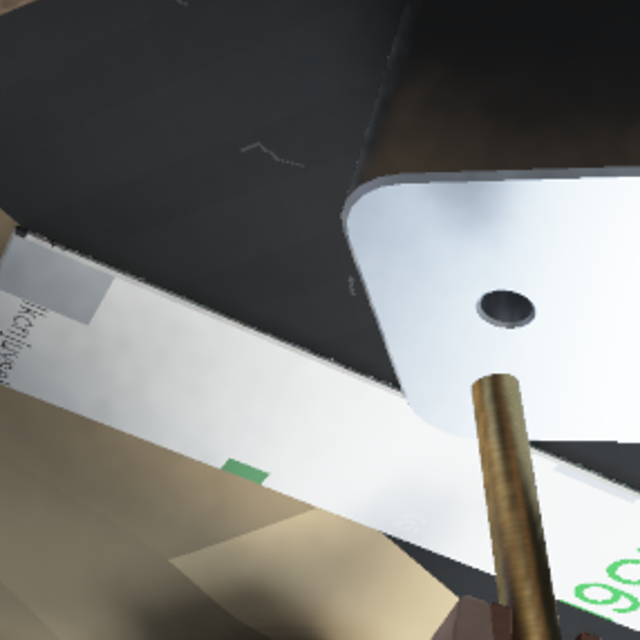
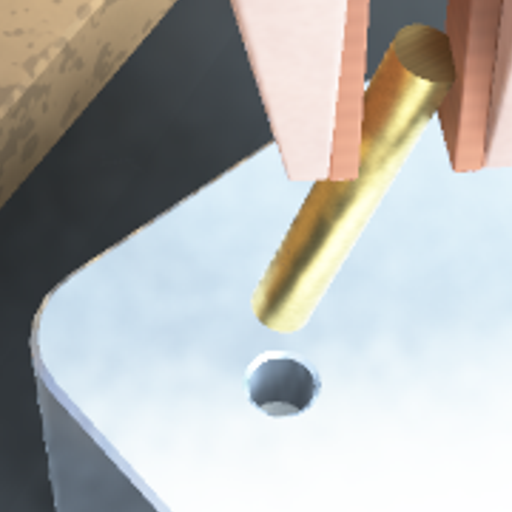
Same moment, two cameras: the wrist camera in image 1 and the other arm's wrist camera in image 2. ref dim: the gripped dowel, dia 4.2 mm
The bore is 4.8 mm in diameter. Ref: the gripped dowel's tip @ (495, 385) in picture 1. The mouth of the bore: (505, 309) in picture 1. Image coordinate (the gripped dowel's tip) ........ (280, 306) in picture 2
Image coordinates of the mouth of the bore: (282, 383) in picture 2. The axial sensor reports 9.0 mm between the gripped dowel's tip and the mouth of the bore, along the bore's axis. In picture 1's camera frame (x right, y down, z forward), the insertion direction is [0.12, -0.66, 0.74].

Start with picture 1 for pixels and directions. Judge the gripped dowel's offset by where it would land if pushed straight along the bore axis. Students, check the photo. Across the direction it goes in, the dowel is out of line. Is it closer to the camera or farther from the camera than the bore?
Closer
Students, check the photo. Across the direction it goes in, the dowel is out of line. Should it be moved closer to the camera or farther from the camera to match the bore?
Farther
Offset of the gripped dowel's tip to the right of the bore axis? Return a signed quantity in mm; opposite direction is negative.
0.0
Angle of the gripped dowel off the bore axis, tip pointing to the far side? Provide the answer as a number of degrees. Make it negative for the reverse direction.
-5
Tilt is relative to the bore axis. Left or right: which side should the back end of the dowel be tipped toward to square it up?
Left
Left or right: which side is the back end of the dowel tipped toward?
Right
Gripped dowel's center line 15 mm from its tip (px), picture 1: (521, 561)
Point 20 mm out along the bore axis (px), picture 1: (476, 511)
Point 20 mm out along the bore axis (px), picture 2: (295, 229)
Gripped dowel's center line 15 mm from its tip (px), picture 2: (355, 177)
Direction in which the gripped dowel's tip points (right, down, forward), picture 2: [-0.33, 0.49, 0.81]
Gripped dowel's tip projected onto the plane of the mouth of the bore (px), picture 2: (275, 371)
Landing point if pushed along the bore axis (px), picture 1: (507, 302)
